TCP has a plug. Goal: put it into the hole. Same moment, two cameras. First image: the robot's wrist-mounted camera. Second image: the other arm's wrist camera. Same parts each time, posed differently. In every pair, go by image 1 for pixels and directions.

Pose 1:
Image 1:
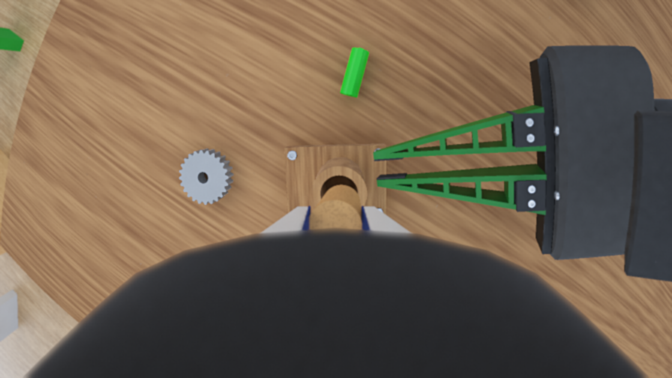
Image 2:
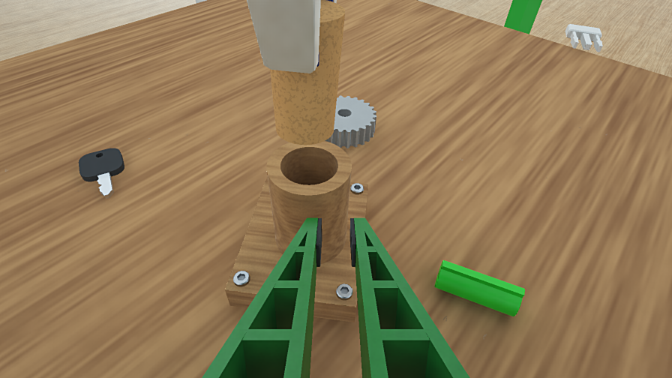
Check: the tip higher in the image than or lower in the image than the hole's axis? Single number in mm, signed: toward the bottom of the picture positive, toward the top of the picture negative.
1
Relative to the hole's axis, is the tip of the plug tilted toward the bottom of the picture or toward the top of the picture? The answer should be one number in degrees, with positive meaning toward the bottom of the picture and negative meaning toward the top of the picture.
1
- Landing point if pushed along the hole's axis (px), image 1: (341, 195)
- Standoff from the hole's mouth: 18 mm

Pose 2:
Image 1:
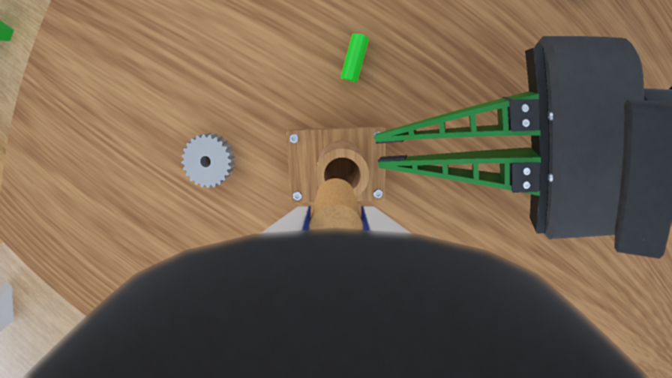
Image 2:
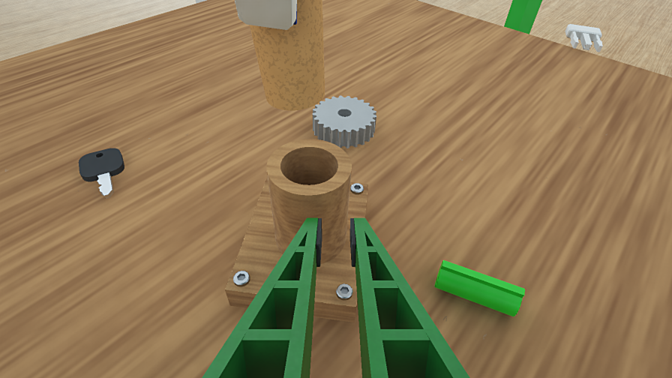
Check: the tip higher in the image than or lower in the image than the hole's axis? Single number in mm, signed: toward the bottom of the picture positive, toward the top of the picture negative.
5
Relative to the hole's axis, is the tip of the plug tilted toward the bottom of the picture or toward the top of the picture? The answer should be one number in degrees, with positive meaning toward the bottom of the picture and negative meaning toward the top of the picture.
-4
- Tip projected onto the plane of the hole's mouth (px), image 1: (335, 183)
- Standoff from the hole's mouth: 28 mm

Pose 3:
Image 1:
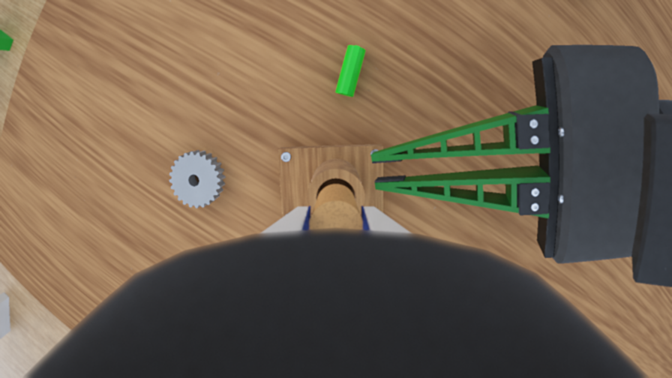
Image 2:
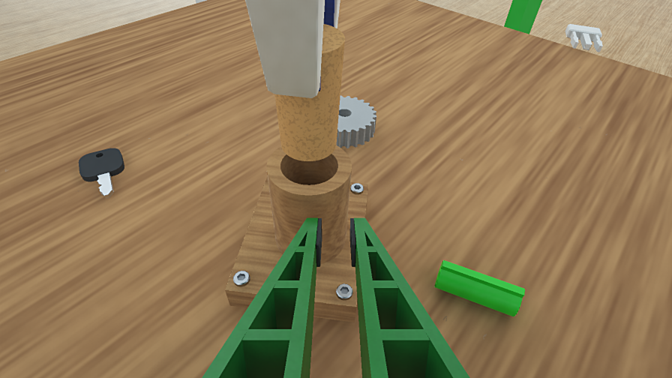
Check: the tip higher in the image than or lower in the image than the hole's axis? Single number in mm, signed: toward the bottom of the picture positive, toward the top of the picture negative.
0
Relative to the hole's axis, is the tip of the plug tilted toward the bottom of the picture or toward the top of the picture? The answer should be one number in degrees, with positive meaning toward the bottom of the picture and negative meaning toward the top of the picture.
0
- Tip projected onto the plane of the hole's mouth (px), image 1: (335, 197)
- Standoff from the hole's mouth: 10 mm

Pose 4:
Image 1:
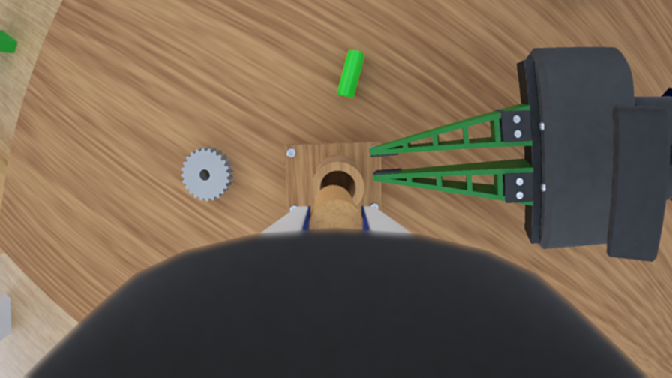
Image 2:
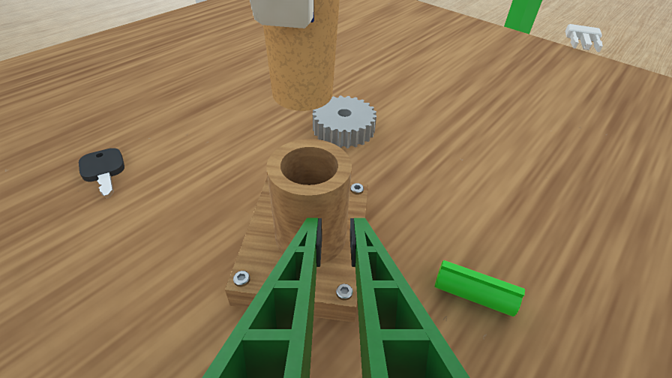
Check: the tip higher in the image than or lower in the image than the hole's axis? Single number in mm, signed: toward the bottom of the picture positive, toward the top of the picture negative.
2
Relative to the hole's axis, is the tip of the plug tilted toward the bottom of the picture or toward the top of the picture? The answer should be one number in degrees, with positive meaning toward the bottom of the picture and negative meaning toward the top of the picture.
1
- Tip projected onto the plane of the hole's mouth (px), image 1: (333, 192)
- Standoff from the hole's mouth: 29 mm

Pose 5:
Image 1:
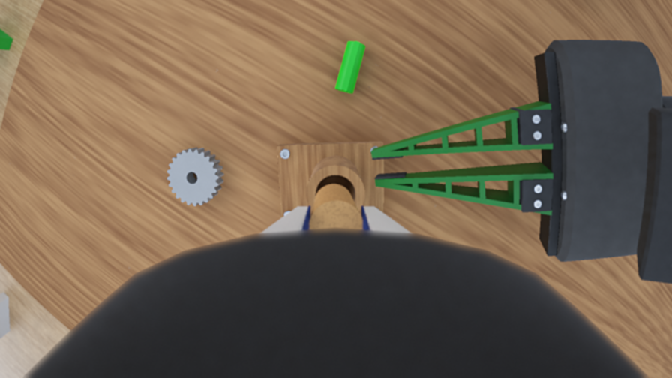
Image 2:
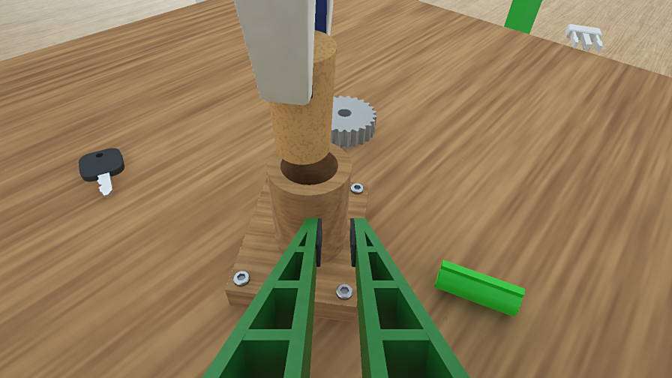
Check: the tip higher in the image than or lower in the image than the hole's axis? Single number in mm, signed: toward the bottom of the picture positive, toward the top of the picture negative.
2
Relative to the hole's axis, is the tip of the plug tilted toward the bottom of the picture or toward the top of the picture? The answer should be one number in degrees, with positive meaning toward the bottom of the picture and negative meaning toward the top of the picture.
0
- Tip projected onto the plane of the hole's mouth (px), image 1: (333, 198)
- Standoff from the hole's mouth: 8 mm

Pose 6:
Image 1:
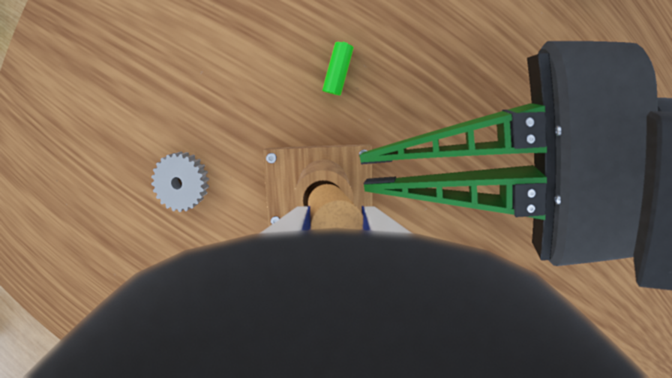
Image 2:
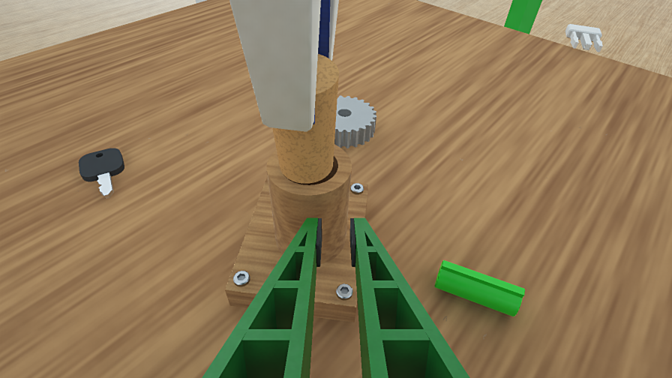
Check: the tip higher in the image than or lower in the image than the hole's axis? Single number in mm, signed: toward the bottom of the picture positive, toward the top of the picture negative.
1
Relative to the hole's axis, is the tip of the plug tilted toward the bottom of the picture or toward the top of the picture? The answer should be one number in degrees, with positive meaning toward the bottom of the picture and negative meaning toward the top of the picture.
0
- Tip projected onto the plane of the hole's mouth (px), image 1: (327, 201)
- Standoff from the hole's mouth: 2 mm
